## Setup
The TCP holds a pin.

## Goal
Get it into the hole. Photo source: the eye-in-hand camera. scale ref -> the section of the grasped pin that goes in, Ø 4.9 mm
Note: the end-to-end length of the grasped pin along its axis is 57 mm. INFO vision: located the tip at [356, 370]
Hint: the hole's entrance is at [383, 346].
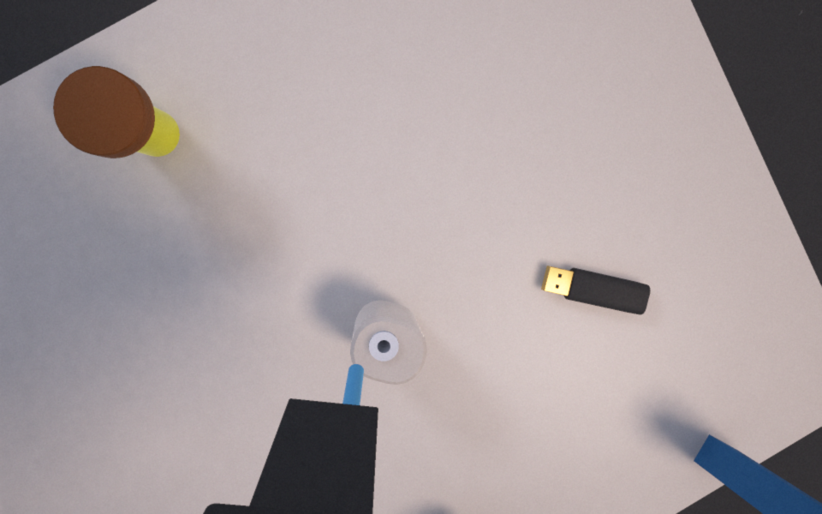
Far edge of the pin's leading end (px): [356, 377]
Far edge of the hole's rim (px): [383, 353]
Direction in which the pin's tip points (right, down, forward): [-0.03, -0.34, 0.94]
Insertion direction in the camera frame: [-0.08, -0.08, 0.99]
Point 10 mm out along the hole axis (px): [384, 354]
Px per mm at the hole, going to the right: 2.6
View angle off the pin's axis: 34°
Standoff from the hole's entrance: 34.1 mm
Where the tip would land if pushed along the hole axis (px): [359, 342]

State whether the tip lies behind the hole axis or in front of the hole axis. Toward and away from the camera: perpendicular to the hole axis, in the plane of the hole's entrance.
In front

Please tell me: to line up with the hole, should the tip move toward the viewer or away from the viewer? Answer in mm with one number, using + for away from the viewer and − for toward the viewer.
1.7

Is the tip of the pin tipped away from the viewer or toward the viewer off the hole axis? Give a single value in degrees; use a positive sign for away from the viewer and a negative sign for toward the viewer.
-15

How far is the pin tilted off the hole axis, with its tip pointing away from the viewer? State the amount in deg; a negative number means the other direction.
-15

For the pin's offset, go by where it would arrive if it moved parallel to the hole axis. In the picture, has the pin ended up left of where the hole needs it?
Yes

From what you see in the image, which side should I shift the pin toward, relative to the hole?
The right
